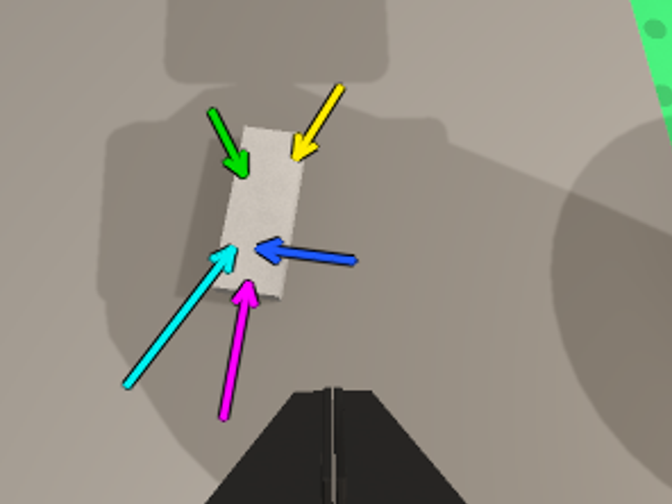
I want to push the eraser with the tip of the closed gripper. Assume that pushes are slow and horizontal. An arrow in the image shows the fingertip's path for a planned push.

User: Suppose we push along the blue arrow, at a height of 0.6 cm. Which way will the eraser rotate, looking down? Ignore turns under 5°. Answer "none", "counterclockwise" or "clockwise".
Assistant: clockwise
